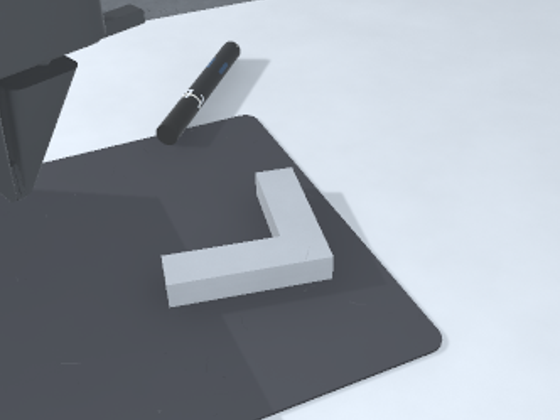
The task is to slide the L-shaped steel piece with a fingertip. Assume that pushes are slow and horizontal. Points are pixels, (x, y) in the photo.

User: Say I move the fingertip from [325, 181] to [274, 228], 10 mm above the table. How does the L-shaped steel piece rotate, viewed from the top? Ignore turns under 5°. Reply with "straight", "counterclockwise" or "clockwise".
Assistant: counterclockwise
